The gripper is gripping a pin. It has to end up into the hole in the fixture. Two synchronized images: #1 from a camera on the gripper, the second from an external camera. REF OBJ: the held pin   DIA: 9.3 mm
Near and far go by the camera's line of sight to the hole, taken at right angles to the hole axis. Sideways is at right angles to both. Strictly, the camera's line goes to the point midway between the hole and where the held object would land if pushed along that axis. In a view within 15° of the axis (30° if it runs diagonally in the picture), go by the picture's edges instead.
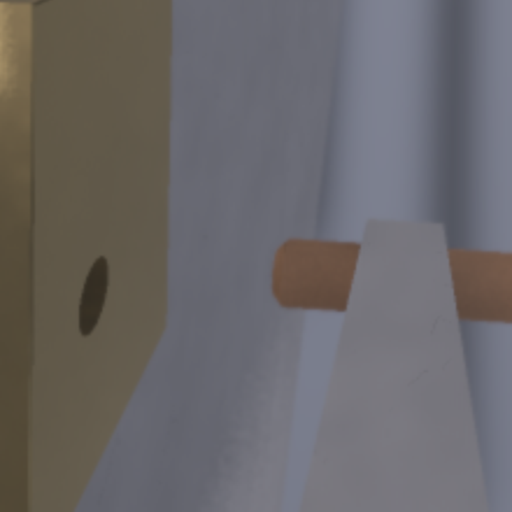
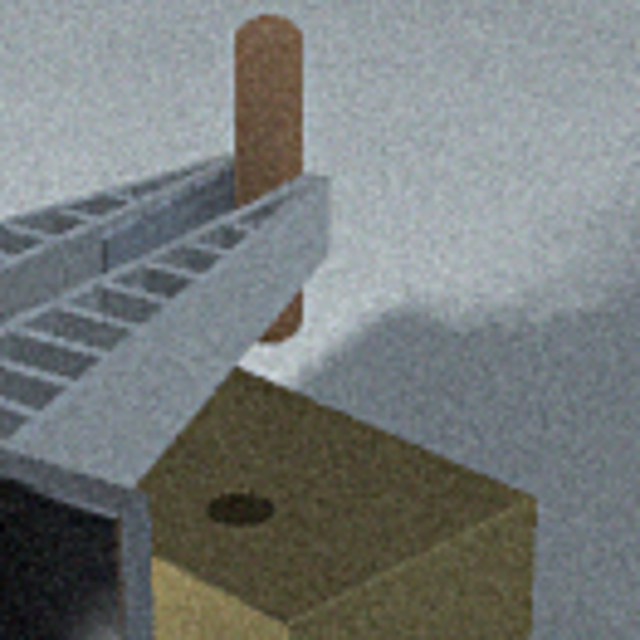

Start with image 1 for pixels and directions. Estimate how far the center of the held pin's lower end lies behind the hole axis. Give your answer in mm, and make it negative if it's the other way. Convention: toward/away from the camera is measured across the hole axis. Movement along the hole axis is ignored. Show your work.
Image 1: tip at (275, 271), hole at (94, 295)
Image 2: tip at (269, 335), hole at (240, 509)
Let g be the gap along the axis, d the offset away from image 1's camera, and s the offset downward in image 1
s ≈ -4.7 mm
In image 1 it looks 25.6 mm out along the axis: 0.94 g + 0.34 d + 0.01 s = 25.6
In image 2 it looks 4.5 mm across the axis (right is positive): 0.98 d + 0.18 s = 4.5
Solving: g = 25.3 mm, d = 5.5 mm
Final answer: 5.5

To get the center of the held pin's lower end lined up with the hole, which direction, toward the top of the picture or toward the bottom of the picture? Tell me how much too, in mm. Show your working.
Tip at (275, 271), hole at (94, 295)
Gap along the axis ≈ 25.2 mm
Pushed straight in, it lands at (114, 260)
Its miss has a component of 36.5 px toward the top of the picture
Scale that way ≈ 7.76 px/mm
Offset = 36.5 / 7.76 = 4.7 mm
Final answer: 4.7 mm down
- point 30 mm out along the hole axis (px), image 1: (298, 310)
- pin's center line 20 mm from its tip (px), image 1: (406, 280)
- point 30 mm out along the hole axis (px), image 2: (237, 322)
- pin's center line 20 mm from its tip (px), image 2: (268, 205)
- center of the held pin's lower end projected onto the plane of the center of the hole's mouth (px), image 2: (270, 490)
